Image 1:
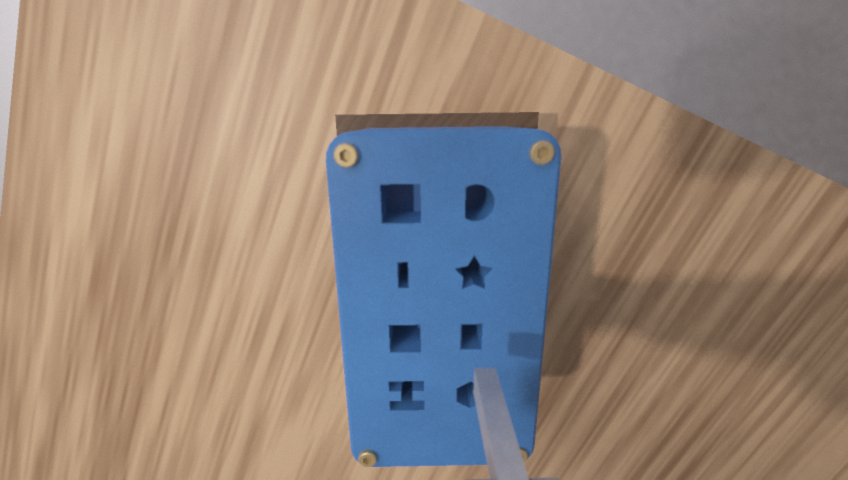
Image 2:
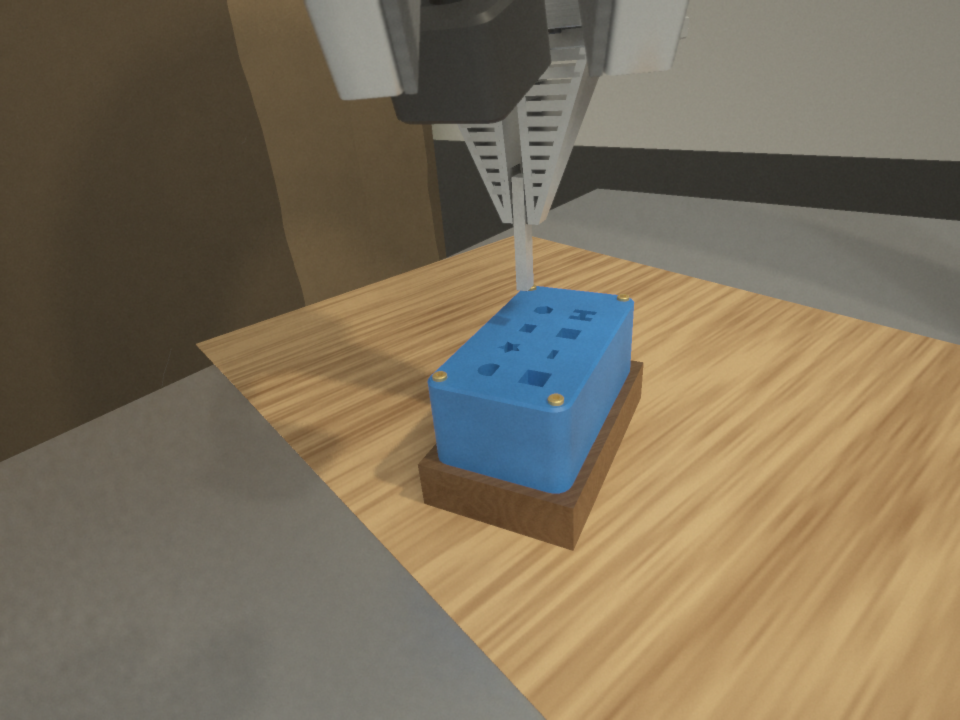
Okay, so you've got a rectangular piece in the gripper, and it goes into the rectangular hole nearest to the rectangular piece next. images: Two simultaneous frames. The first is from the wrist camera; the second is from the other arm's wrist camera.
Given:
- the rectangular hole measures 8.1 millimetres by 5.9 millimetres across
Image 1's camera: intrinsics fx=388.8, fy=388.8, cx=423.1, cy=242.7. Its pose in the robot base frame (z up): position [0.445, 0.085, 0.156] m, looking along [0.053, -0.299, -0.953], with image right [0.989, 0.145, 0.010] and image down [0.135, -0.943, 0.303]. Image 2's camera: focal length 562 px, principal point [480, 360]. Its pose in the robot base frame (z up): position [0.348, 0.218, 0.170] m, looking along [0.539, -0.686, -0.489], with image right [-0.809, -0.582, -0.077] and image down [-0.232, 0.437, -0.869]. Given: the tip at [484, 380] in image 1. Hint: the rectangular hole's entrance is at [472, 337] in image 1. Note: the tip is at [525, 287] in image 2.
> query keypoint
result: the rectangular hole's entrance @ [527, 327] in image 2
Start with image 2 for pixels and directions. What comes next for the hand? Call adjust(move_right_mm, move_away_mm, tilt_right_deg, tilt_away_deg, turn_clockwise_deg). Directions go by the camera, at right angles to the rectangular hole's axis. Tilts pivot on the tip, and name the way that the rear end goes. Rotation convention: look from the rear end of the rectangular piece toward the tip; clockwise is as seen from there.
adjust(0.4, -0.2, 0, 0, 0)

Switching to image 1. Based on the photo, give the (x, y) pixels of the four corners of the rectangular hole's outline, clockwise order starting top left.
[461, 325], [482, 324], [481, 350], [461, 350]

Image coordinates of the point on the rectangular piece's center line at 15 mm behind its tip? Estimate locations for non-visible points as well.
[496, 428]

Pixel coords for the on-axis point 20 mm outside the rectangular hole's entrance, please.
[483, 383]

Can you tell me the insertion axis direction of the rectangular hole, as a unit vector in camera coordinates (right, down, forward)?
[-0.01, -0.30, 0.95]

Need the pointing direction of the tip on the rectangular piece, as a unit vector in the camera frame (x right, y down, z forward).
[-0.01, -0.31, 0.95]

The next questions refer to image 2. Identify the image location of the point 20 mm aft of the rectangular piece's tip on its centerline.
[523, 242]

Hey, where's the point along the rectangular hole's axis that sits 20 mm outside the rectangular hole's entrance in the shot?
[526, 285]

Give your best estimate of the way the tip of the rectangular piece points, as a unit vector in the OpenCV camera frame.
[0.07, 0.87, 0.49]

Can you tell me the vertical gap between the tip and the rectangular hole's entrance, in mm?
18.8 mm

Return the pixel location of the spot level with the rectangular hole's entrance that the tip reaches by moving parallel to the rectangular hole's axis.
[526, 327]

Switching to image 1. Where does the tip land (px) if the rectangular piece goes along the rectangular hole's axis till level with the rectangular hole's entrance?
[473, 337]

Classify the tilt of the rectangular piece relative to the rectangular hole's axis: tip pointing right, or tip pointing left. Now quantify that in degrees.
right, 0.1 deg
